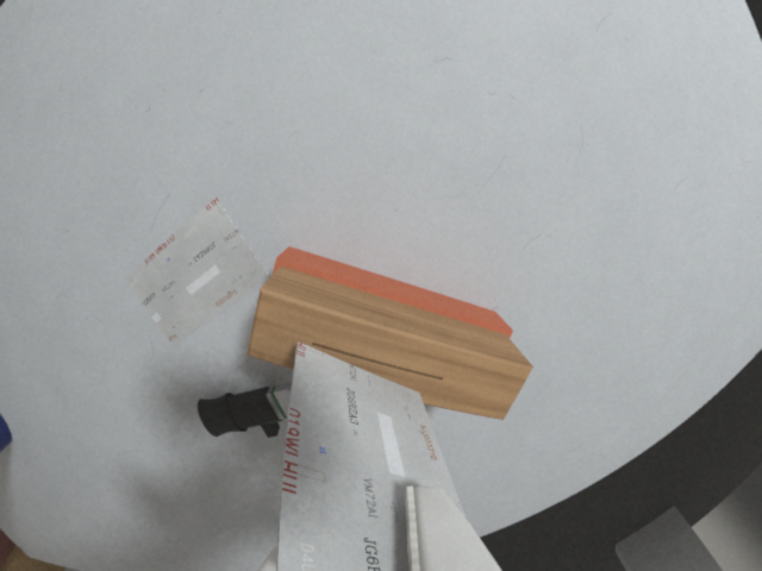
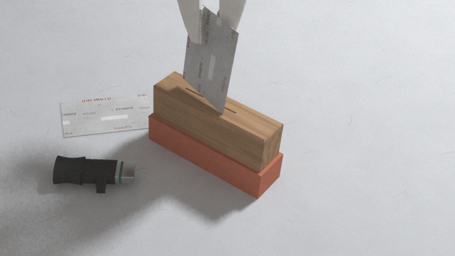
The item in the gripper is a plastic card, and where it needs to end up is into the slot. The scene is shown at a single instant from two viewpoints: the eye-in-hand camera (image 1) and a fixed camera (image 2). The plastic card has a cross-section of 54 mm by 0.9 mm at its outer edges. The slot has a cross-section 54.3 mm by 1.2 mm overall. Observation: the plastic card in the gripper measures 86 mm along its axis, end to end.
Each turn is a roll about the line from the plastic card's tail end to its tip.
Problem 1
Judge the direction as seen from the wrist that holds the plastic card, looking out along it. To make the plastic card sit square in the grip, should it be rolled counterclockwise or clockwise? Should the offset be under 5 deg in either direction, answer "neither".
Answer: counterclockwise
